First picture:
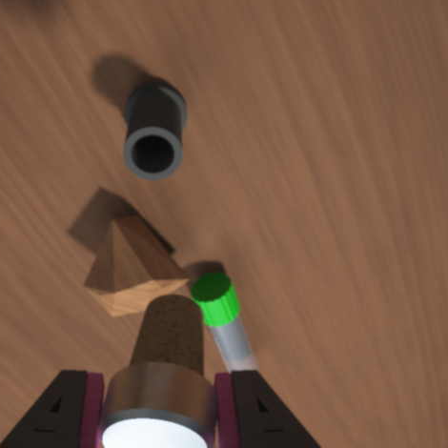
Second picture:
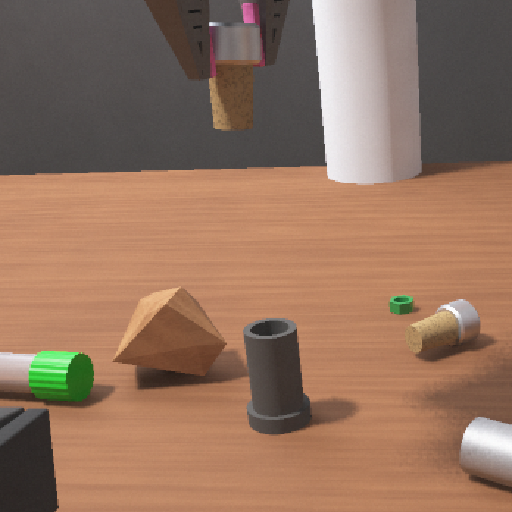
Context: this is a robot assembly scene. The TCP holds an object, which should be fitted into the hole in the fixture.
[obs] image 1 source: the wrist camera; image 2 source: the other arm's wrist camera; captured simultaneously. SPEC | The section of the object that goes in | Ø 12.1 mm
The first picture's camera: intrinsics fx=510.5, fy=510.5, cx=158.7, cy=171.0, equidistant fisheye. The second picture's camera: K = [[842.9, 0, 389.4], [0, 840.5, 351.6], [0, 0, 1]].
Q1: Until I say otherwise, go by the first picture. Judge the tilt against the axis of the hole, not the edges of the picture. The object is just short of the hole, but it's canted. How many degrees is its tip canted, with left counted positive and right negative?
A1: -6°

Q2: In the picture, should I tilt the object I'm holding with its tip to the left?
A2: Yes

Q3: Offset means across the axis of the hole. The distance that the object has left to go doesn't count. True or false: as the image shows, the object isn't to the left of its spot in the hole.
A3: True

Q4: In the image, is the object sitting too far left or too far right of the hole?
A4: Right

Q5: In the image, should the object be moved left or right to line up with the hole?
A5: Left

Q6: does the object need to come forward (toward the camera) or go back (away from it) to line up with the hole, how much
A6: back, 0.7 mm
